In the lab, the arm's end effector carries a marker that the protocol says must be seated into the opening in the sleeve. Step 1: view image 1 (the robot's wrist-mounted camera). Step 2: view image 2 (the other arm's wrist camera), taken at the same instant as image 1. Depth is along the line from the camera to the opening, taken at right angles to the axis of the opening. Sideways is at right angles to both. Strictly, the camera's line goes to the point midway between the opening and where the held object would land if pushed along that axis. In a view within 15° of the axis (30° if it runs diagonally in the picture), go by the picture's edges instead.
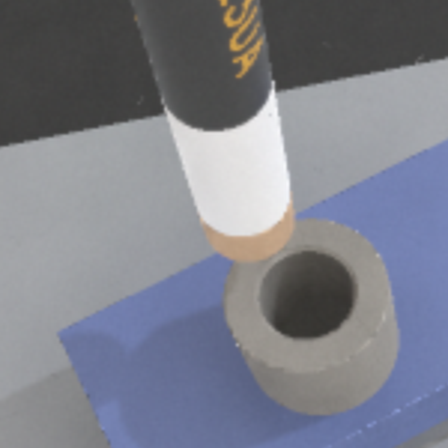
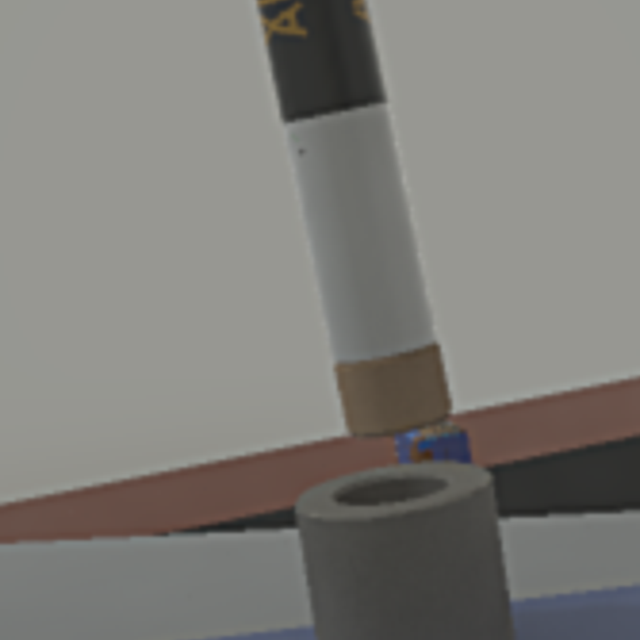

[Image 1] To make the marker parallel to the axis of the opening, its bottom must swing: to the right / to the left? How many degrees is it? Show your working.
Bottom at (249, 222)
50 mm back along its center line: (214, 77)
If it were straight, that would be at (191, 76)
The difference has a component of 21.4 px to the right
At about 6.83 px/mm, that's 21.4 / 6.83 = 3.1 mm
Its upper end leans asin(3.1 / 50) = 4° that way, so its bottom points to the left
Answer: 4° right
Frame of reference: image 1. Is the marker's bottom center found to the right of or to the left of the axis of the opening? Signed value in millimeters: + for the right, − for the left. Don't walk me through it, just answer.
-5.3
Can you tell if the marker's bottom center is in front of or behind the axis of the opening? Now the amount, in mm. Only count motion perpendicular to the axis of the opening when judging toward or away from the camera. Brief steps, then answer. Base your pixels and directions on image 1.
Image 1: bottom at (249, 222), opening at (306, 293)
Image 2: bottom at (401, 426), opening at (392, 487)
Let g be the gap along the axis, d the offset away from image 1's camera, and s the offset to the right in image 1
s ≈ -5.3 mm
In image 1 it looks 15.5 mm out along the axis: 0.4 g + 0.92 d + 0.02 s = 15.5
In image 2 it looks 9.0 mm out along the axis: 0.97 g - 0.23 d + 0.05 s = 9.0
Solving: g = 12.3 mm, d = 11.6 mm
Answer: 11.6 mm behind
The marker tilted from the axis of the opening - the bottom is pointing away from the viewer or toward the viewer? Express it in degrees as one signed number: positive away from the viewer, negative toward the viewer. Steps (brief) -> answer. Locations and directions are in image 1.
Bottom at (249, 222)
50 mm back along its center line: (214, 77)
If it were straight, that would be at (191, 76)
The difference has a component of 7.5 px toward the viewer
At about 5.76 px/mm, that's 7.5 / 5.76 = 1.3 mm
Its upper end leans asin(1.3 / 50) = 1° that way, so its bottom points away from the viewer
Answer: 1
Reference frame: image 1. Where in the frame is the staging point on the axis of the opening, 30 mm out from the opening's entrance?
(282, 225)
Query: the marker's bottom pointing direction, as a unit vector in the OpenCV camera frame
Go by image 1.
[-0.06, 0.38, 0.92]
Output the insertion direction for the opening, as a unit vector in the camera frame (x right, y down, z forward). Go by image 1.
[0.01, 0.38, 0.93]
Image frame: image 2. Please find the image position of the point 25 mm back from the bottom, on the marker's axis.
(367, 265)
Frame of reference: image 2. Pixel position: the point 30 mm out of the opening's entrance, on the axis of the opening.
(364, 303)
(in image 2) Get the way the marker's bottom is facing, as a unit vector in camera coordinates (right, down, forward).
[0.21, 0.98, 0.04]
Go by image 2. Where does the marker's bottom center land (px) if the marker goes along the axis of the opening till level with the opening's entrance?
(413, 504)
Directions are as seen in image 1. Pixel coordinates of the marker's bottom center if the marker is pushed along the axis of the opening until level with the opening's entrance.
(260, 250)
